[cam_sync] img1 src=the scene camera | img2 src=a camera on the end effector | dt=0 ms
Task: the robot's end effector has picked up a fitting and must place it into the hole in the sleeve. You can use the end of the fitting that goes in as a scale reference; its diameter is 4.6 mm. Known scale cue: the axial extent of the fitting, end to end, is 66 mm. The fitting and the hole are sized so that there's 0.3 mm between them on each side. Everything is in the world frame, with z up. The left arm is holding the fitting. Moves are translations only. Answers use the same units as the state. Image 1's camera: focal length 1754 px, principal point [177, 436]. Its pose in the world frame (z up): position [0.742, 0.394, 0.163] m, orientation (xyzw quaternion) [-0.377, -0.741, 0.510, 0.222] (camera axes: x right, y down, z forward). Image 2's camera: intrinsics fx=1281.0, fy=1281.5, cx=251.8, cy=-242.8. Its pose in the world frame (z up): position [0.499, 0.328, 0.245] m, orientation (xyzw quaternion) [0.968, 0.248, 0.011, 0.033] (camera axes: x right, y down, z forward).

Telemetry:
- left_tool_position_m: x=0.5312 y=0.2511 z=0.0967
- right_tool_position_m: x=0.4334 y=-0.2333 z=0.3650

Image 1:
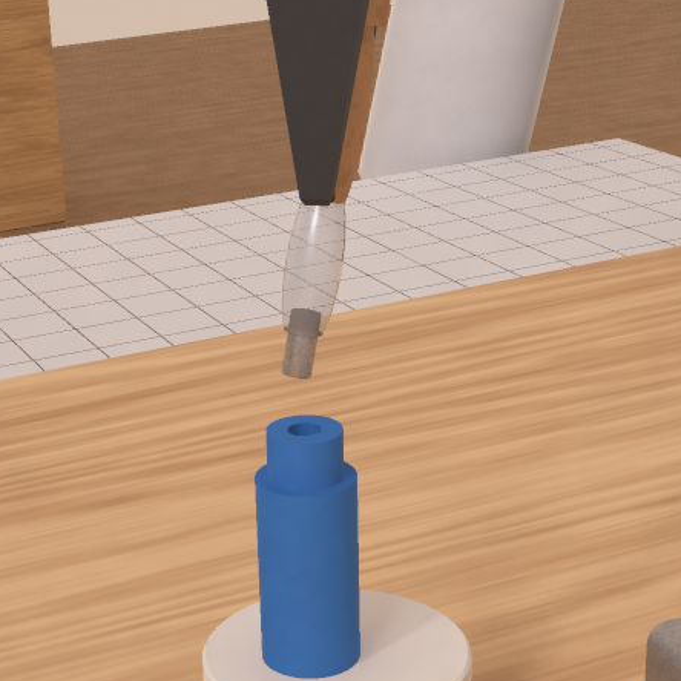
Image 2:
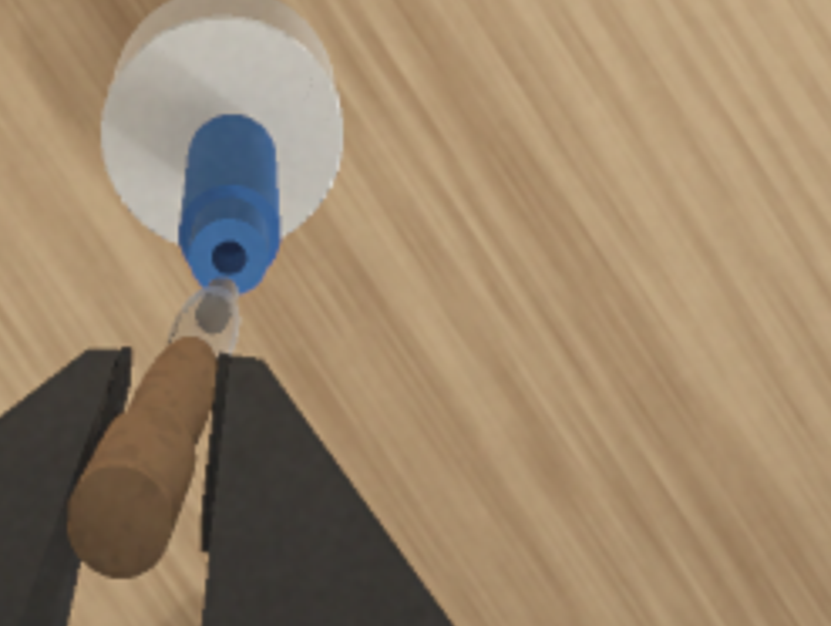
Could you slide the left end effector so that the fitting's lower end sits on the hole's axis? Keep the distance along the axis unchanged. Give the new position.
x=0.5314 y=0.2525 z=0.0967
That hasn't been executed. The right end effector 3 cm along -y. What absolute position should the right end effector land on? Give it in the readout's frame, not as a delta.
x=0.4334 y=-0.2633 z=0.3650
